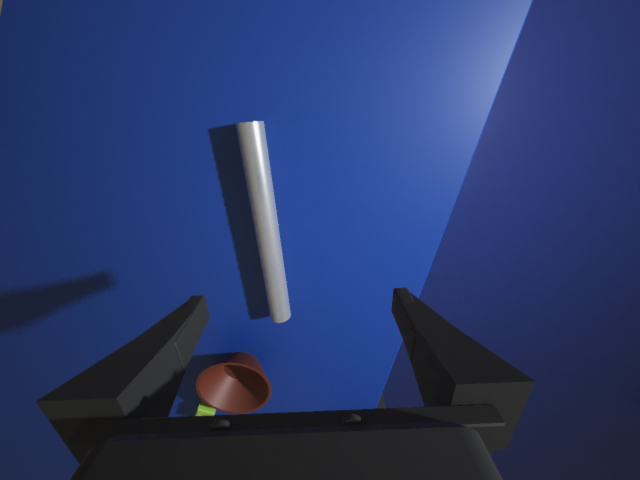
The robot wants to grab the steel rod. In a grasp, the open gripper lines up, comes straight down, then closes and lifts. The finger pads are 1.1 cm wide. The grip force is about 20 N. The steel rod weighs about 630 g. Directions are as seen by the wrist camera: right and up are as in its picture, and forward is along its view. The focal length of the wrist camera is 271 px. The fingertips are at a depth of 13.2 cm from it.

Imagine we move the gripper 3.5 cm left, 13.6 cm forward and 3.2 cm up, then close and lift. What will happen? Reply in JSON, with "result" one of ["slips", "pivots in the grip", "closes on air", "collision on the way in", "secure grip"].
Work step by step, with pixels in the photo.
Open fingertips: (229, 240) and (320, 237)
Their height above the table: 0.9 cm
Way in: clear.
The fingers overlap it by 1.4 cm from their tips.
Width at the pads: 2.2 cm
Once gripped, the pads press on it head-on.
Weight: about 630 g
Center of mass: (267, 234), 0.6 cm horizontally from the middle of where it's gripped
The pads can hold that.
Answer: {"result": "secure grip"}
